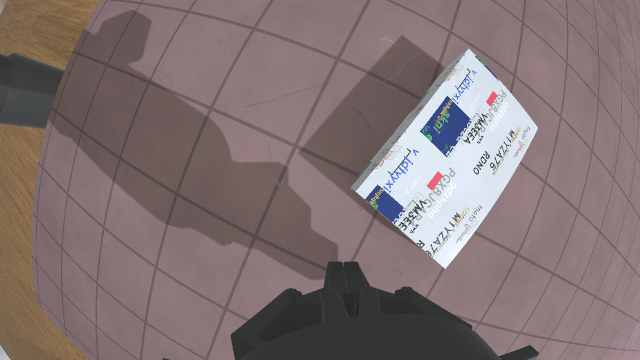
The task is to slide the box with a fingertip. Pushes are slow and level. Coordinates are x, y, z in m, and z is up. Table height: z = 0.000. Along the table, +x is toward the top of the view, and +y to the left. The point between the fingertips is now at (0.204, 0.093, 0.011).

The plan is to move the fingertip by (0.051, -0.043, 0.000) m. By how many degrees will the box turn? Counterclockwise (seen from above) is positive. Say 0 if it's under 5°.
0

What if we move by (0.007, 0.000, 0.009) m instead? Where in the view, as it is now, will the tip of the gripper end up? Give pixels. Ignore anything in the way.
(344, 274)
